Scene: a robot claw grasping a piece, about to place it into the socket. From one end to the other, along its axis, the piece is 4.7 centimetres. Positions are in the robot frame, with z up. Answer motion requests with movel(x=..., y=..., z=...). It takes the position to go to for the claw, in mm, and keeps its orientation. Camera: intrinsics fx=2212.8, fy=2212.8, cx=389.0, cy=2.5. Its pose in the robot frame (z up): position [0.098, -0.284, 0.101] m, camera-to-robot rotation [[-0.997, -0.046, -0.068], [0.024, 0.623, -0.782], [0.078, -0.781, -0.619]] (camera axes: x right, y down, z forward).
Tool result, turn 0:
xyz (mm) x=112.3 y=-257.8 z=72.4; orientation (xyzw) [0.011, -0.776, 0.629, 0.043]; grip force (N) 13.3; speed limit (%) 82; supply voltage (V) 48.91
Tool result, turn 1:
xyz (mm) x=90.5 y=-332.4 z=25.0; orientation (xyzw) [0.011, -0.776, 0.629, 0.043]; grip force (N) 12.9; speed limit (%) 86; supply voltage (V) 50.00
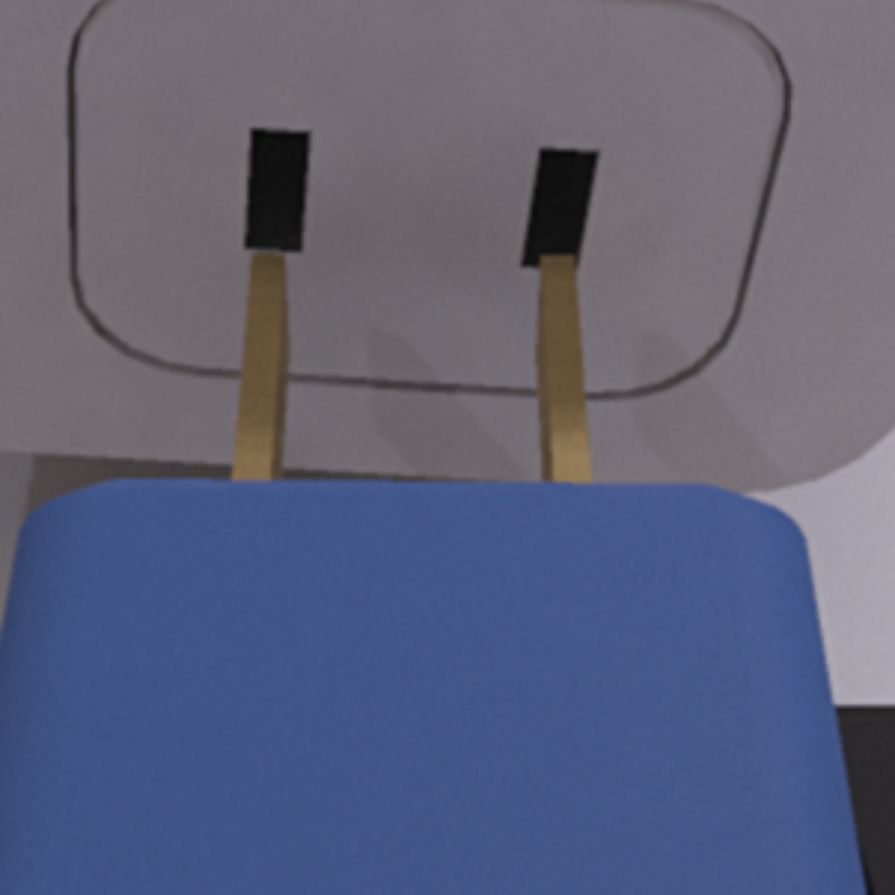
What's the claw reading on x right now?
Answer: 90.5
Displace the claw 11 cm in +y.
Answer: movel(x=90.5, y=-222.4, z=25.0)
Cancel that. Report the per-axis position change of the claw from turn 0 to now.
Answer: x=-21.8 y=-74.6 z=-47.4
